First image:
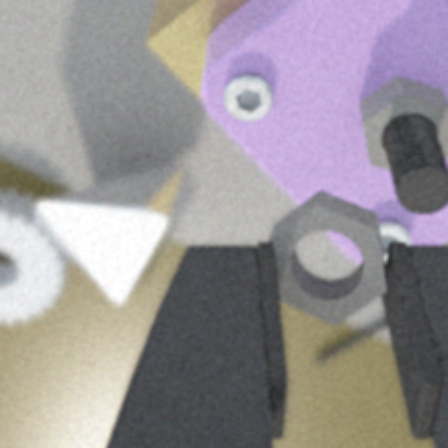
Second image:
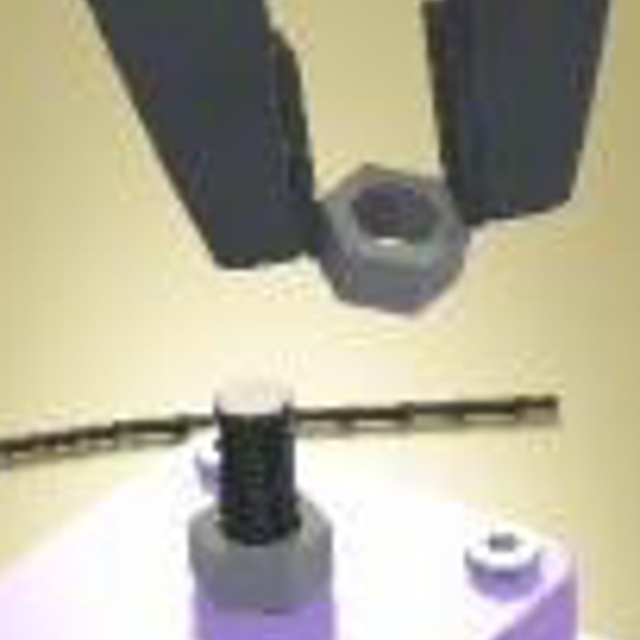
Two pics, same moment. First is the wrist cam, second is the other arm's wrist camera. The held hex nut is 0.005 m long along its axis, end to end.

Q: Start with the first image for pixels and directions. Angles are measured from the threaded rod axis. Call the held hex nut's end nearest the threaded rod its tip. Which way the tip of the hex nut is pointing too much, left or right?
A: It points too much to the right.
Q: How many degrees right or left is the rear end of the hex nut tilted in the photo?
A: 4° left.
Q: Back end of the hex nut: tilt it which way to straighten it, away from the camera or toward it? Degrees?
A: Away from the camera, 18°
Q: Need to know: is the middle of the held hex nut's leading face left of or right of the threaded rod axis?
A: Left
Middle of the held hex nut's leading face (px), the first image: [330, 246]
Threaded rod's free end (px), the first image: [425, 192]
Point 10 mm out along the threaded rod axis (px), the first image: [442, 253]
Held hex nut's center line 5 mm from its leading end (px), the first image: [326, 265]
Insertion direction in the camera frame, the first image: [0.07, -0.40, 0.91]
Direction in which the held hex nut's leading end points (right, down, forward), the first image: [0.20, -0.11, 0.97]
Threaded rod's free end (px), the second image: [252, 396]
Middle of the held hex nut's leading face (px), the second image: [383, 267]
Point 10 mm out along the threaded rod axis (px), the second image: [246, 274]
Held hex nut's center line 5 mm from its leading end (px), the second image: [395, 216]
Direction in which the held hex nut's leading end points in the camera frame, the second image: [-0.17, 0.62, 0.77]
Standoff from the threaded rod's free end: 8.8 mm
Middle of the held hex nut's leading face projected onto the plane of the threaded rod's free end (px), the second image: [386, 374]
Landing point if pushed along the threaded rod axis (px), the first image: [324, 193]
